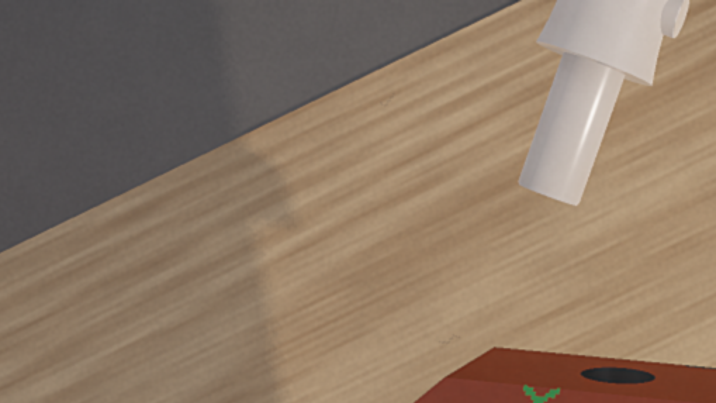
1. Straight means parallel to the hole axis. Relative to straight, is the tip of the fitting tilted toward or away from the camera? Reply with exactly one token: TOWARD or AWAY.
TOWARD
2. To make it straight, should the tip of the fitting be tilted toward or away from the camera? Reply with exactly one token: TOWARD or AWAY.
AWAY
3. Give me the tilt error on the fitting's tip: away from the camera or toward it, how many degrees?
Toward the camera, 2°
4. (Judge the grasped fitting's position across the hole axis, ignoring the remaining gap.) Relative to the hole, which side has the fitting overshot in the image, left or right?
Left
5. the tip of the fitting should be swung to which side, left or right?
right
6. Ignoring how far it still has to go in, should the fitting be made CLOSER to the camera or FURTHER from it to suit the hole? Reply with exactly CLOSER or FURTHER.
CLOSER
